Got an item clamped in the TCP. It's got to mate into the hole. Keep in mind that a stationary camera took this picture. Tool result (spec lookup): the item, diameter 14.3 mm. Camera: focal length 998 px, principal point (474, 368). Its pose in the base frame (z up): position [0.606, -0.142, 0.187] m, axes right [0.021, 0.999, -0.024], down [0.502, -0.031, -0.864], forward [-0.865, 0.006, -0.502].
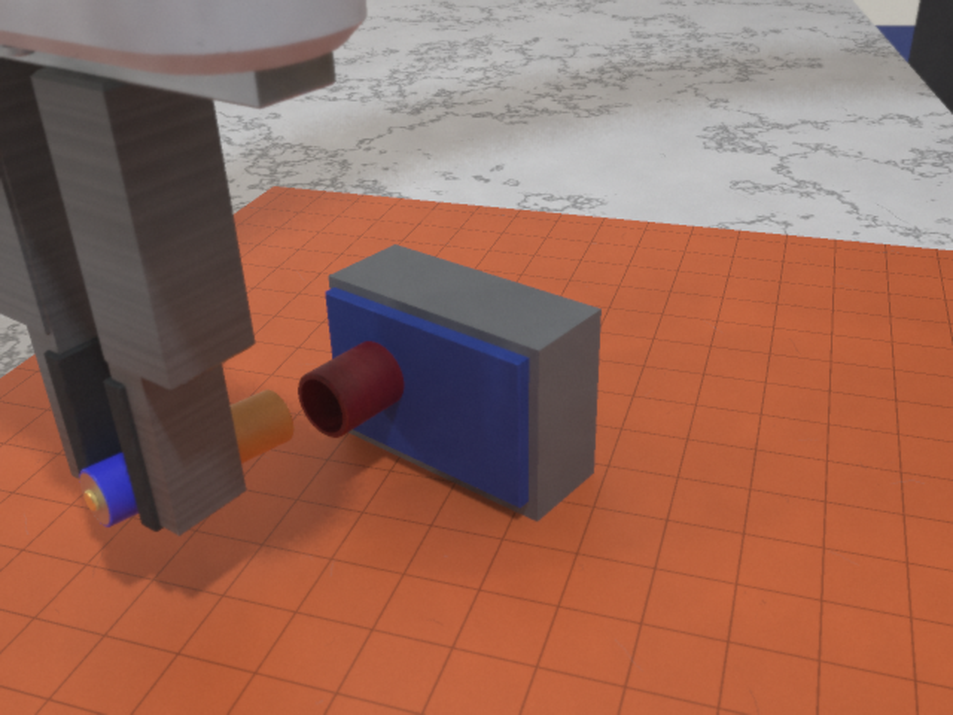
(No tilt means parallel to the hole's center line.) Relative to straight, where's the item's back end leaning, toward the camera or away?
It's leaning away from the camera.

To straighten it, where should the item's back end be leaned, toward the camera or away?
It should be leaned toward the camera.

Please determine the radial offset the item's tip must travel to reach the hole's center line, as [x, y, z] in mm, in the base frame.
[2.2, 2.6, -2.0]

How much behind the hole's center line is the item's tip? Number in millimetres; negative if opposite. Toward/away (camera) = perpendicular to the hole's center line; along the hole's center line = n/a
1.4

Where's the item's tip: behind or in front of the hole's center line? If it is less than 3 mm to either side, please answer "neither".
neither

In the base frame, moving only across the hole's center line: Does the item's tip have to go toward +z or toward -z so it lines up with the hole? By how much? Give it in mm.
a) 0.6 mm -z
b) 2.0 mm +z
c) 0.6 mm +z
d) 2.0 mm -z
d

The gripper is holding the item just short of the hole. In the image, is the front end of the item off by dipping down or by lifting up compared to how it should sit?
down

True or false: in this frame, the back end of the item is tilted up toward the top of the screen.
True

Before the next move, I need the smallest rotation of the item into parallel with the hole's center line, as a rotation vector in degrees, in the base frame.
[1, 1, 5]

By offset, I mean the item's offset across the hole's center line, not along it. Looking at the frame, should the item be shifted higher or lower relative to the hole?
Lower

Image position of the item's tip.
(277, 415)

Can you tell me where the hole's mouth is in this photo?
(321, 406)

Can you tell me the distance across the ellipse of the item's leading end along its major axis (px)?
56 px

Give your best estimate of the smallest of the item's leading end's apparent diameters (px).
26 px

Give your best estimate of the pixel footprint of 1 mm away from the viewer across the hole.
2.1

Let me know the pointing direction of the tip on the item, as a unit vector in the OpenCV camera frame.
[0.70, -0.35, 0.62]

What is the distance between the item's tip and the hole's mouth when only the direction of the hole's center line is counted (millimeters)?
11.8 mm

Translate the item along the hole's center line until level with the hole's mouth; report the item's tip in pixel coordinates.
(311, 395)

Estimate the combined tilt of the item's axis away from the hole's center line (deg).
6°
